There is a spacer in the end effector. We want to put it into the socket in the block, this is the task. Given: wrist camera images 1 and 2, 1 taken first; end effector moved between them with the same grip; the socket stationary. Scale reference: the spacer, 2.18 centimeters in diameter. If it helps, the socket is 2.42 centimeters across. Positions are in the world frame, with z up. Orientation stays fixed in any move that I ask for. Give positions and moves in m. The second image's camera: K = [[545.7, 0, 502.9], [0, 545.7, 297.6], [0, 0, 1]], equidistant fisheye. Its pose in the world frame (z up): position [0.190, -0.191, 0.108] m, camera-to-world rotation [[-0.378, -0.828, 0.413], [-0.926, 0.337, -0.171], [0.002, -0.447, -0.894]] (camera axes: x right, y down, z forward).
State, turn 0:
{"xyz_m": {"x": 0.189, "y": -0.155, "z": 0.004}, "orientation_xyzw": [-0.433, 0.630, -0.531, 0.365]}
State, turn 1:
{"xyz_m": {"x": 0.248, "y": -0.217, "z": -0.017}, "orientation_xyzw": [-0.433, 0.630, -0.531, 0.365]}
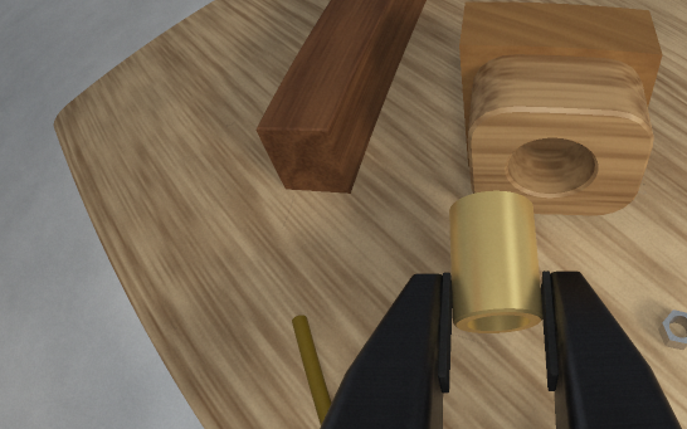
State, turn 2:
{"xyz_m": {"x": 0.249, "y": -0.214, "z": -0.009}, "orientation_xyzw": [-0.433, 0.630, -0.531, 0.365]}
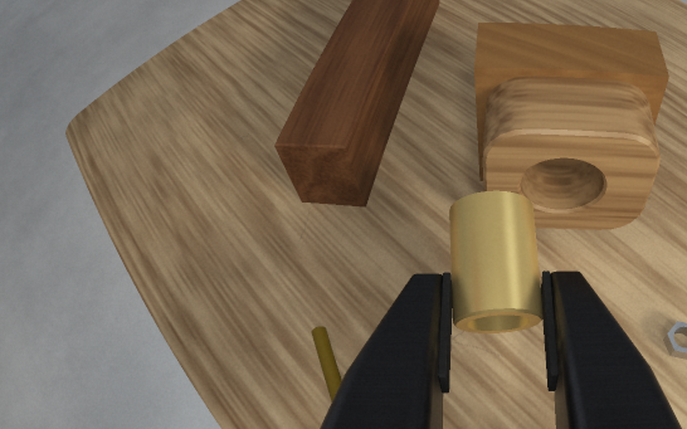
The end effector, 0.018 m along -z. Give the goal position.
{"x": 0.249, "y": -0.214, "z": -0.027}
